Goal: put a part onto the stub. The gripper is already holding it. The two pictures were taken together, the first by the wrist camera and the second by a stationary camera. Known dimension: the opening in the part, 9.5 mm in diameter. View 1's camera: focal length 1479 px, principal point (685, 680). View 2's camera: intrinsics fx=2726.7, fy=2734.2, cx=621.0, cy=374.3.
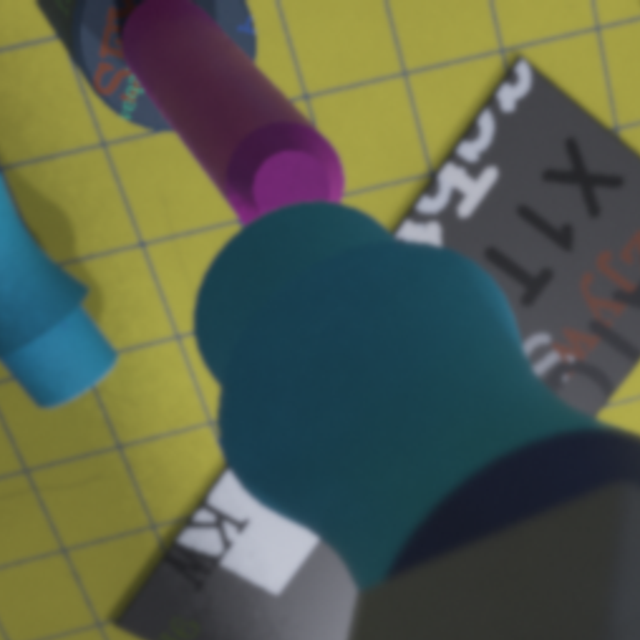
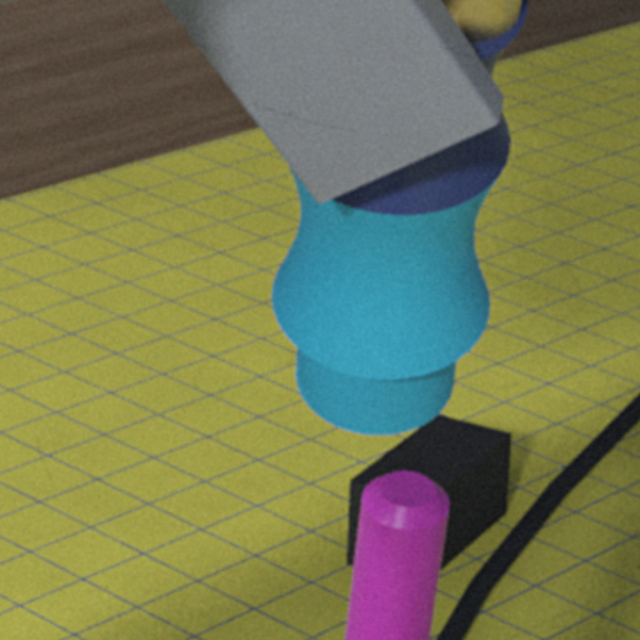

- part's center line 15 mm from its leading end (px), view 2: (384, 269)
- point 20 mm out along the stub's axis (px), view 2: (429, 328)
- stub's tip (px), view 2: (407, 489)
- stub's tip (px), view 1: (292, 189)
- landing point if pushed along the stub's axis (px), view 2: (362, 480)
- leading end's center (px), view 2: (375, 377)
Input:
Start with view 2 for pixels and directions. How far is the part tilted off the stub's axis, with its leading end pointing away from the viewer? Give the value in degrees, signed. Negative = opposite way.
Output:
10
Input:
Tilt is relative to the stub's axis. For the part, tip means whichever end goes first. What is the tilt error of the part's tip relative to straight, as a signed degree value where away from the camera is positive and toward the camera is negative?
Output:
+10°
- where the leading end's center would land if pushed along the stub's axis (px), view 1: (253, 238)
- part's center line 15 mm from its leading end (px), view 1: (404, 425)
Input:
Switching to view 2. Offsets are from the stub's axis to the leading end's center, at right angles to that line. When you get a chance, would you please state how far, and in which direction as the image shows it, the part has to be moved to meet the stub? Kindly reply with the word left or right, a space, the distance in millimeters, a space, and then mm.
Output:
right 4.6 mm
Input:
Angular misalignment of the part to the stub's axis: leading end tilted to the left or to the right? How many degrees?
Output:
1° right
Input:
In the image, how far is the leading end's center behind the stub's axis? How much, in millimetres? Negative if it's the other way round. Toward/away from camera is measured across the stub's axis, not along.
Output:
0.4
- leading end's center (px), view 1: (303, 307)
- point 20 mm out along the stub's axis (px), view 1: (380, 294)
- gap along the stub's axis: 13.0 mm
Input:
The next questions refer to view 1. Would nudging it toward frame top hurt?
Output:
No
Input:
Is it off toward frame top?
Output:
No
